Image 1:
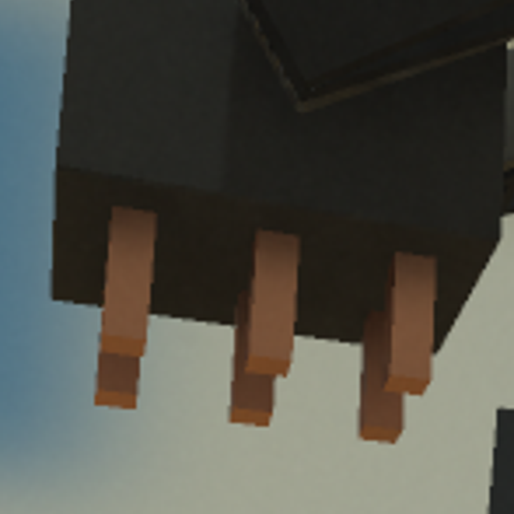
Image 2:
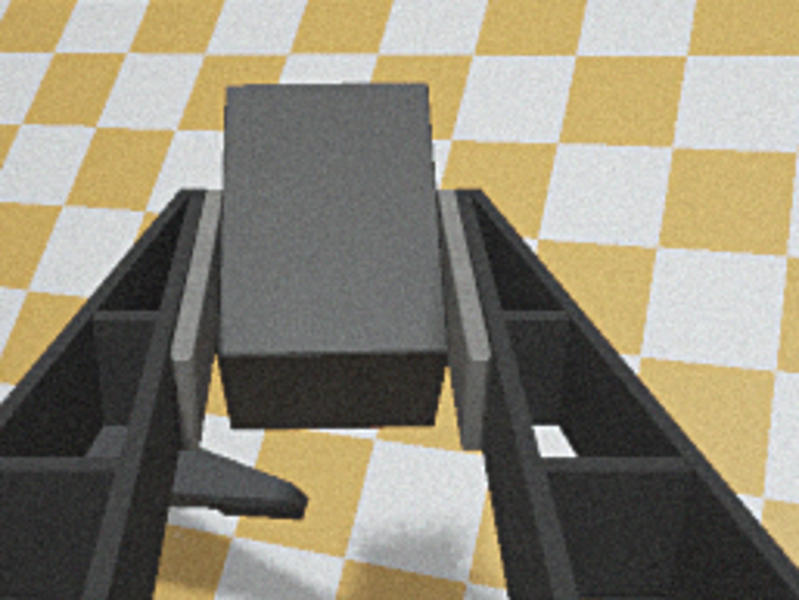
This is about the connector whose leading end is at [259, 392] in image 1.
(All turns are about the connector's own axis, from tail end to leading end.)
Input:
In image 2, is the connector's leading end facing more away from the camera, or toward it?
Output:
away
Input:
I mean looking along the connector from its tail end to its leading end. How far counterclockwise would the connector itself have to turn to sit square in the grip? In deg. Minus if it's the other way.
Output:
-1
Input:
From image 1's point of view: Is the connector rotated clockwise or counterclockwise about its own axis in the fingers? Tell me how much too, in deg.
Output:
clockwise, 1 degree
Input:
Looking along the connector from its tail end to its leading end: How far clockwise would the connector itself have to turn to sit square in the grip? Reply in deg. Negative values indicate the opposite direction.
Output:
1
